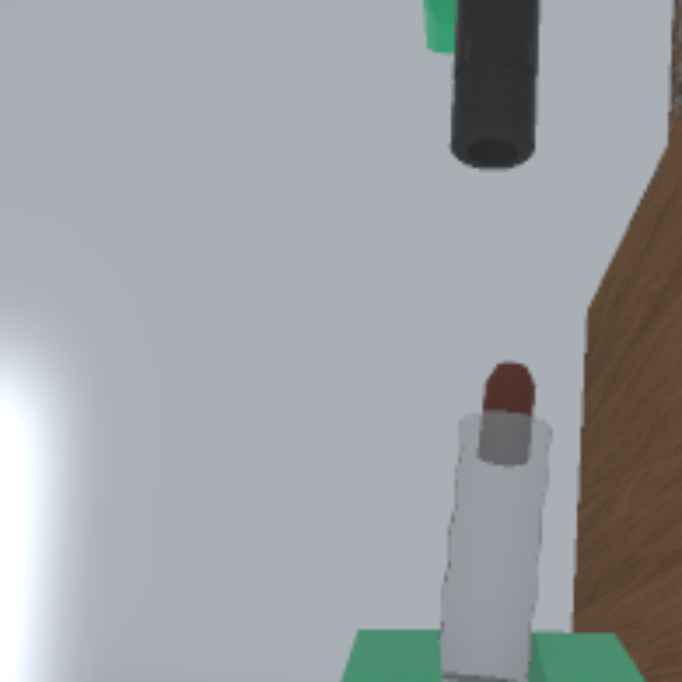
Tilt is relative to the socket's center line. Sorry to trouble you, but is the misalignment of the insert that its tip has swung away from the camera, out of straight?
Yes

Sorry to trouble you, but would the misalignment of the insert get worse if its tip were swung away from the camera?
Yes

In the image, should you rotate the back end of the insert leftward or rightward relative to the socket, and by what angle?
Rightward, 4°

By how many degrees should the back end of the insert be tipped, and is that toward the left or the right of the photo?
4°, toward the right.

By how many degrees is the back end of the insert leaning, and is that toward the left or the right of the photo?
4°, toward the left.

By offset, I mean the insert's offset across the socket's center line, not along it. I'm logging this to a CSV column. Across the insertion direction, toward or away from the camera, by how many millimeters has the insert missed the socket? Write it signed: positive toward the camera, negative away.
4.2

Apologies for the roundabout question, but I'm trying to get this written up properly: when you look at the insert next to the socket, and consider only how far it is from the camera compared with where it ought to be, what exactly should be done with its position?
Move it farther from the camera

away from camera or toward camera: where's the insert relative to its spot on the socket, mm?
toward camera, 4.2 mm

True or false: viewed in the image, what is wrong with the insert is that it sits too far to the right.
True
